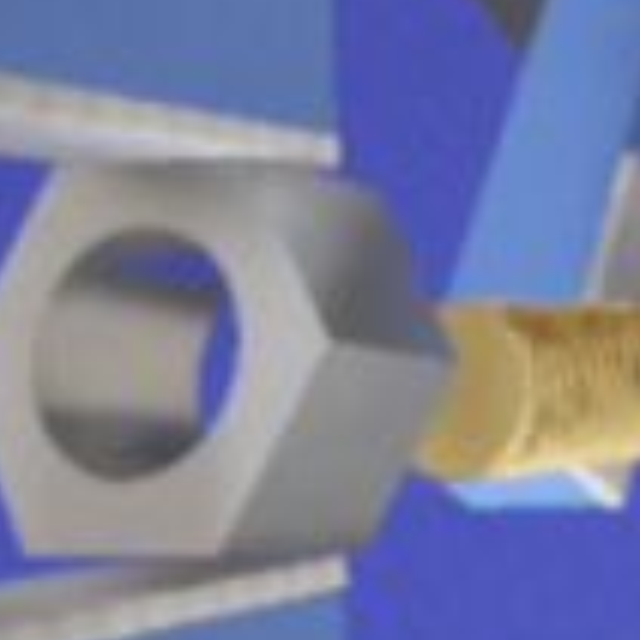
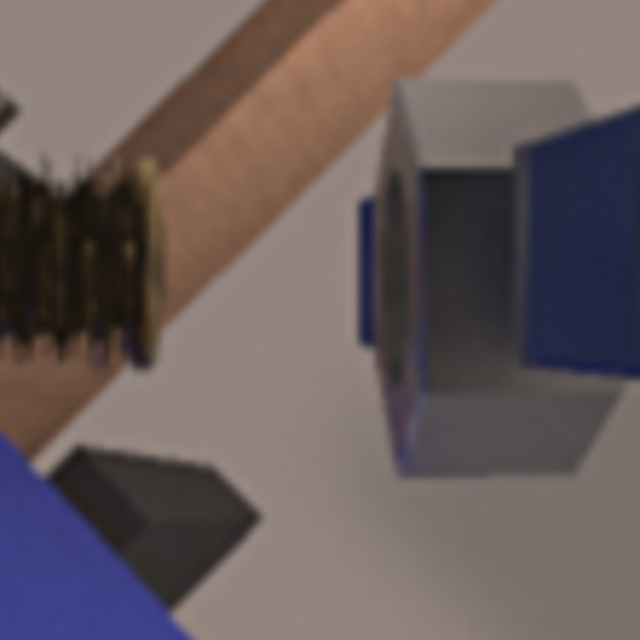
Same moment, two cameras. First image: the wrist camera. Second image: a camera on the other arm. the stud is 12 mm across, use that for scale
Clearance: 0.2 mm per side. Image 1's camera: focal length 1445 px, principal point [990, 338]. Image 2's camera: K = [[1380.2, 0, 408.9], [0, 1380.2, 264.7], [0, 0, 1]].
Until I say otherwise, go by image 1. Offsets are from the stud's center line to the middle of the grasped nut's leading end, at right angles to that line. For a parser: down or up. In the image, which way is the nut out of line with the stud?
up
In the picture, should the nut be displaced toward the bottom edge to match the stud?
Yes
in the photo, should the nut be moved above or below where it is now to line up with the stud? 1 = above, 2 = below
2
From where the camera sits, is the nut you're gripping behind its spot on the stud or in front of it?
Behind
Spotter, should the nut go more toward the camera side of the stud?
Yes
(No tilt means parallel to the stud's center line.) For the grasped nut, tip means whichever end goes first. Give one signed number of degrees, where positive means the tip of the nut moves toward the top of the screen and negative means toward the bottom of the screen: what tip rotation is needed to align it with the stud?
7
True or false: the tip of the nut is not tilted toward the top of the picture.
True
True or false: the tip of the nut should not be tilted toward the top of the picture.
False
